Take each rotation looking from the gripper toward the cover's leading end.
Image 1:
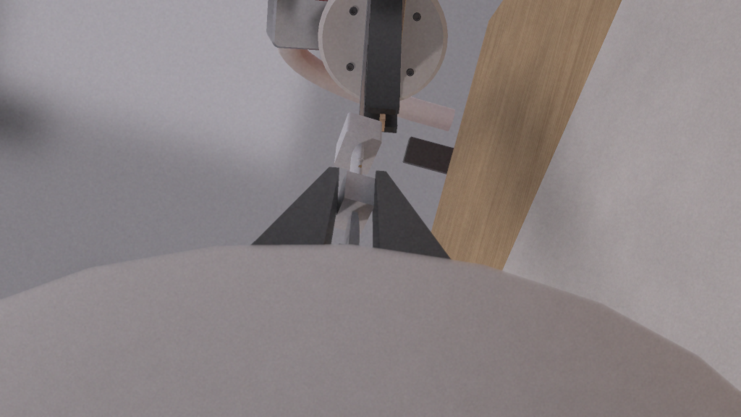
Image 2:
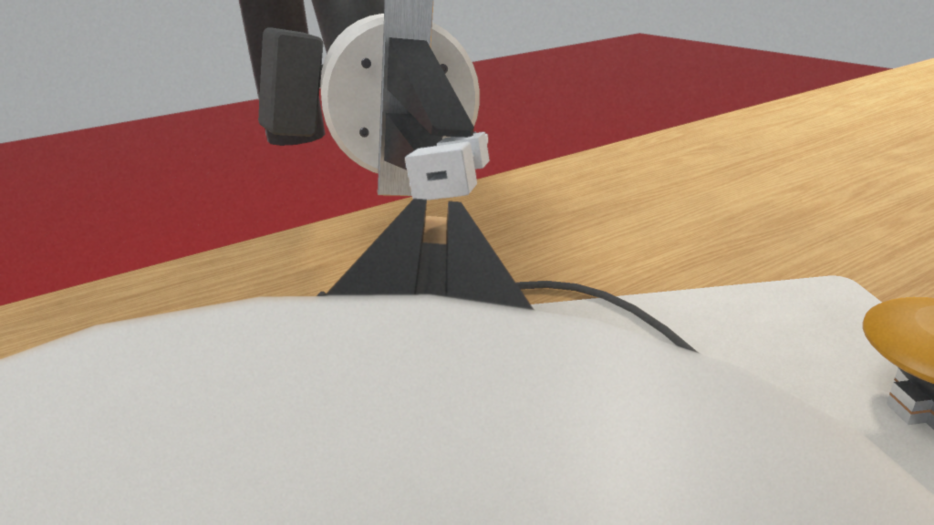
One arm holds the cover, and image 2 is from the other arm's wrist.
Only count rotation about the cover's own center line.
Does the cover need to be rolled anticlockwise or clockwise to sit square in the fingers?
anticlockwise
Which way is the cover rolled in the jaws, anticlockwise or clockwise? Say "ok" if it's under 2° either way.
clockwise
